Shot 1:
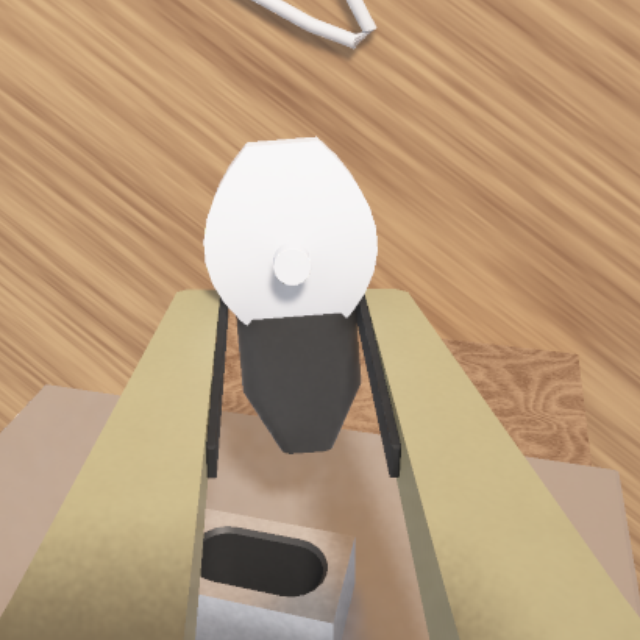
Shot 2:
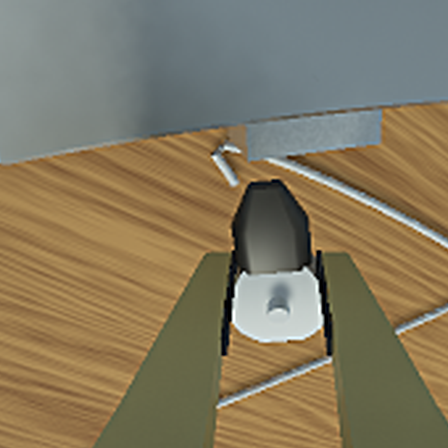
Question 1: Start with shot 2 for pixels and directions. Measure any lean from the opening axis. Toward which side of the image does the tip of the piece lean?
Left
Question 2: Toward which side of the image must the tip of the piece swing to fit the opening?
Right
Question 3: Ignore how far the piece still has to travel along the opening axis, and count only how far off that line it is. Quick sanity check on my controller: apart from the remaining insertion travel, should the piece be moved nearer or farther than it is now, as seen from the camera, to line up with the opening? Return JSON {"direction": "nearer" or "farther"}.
{"direction": "nearer"}
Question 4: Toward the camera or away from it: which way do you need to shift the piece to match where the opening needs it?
Toward
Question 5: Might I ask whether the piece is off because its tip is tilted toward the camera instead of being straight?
Yes
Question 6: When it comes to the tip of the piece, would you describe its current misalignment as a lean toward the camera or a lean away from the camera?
Toward
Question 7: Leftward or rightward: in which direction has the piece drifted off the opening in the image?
Leftward
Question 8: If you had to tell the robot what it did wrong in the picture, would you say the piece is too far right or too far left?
I'd say it's too far left.
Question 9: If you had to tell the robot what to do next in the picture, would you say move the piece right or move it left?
I'd say move it right.
